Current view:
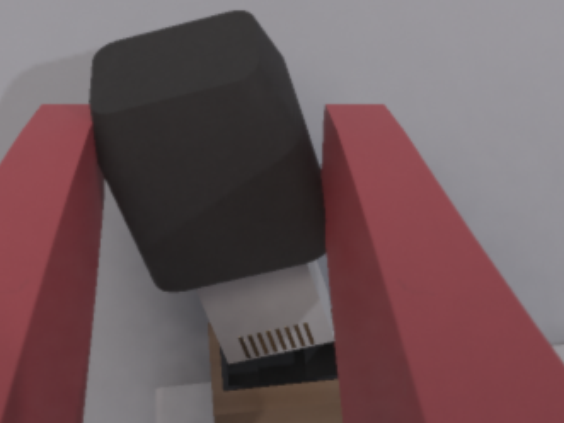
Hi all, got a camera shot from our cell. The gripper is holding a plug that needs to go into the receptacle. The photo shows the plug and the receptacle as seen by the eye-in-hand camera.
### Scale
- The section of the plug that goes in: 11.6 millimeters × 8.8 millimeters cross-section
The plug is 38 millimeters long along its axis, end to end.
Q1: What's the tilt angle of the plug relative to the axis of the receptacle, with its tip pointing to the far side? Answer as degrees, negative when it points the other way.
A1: 10
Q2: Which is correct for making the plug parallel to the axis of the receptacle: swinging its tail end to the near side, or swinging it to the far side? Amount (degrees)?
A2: far side, 10 degrees
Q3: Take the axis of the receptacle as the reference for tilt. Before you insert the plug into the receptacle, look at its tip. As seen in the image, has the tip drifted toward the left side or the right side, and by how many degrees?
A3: The right side, 11 degrees
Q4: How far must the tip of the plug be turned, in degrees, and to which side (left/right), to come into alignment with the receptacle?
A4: 11 degrees, left
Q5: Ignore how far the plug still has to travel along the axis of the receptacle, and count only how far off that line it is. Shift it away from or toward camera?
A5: Toward
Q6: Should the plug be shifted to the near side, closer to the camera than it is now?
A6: Yes
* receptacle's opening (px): (281, 358)
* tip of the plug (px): (279, 329)
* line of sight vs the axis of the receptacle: 50 degrees
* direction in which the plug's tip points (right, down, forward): [0.28, 0.77, 0.57]
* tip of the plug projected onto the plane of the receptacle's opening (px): (281, 353)
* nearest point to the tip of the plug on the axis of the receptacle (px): (279, 334)
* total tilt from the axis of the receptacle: 15 degrees
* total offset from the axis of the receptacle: 0.8 mm
